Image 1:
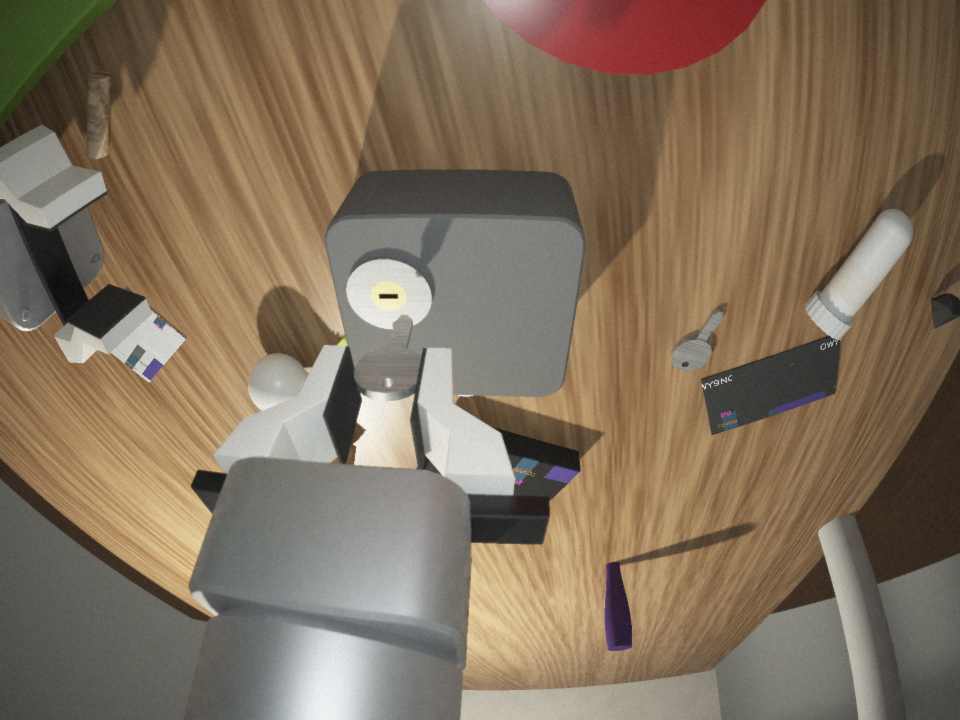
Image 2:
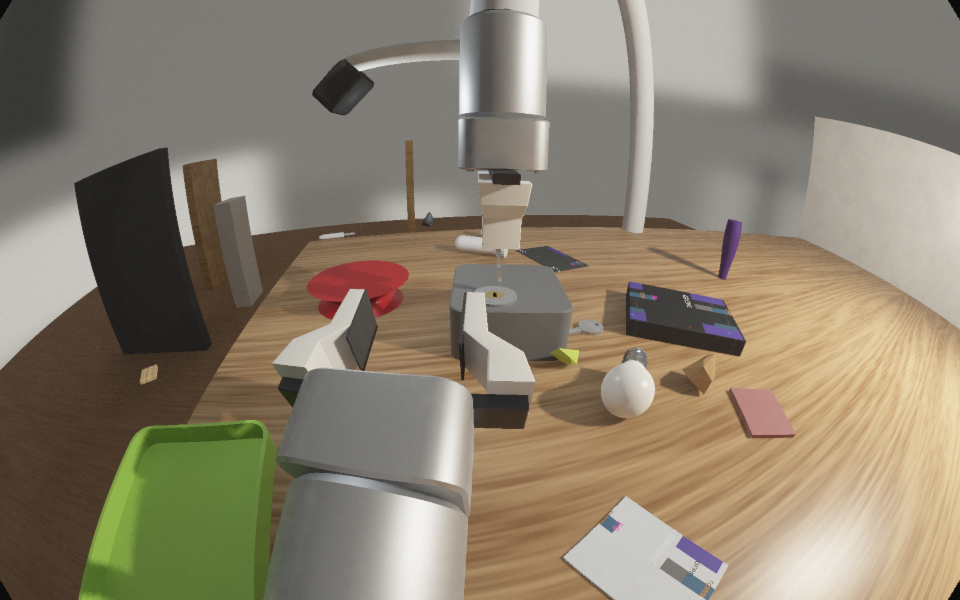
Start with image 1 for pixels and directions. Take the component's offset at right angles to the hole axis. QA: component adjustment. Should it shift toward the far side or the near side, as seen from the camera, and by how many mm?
Near side, 1.2 mm
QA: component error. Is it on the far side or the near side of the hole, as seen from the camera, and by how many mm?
Far side, 1.2 mm
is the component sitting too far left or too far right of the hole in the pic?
too far right
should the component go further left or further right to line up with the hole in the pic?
further left
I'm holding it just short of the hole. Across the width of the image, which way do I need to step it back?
To the left.
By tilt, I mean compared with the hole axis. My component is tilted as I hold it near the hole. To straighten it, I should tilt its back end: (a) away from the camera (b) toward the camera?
a
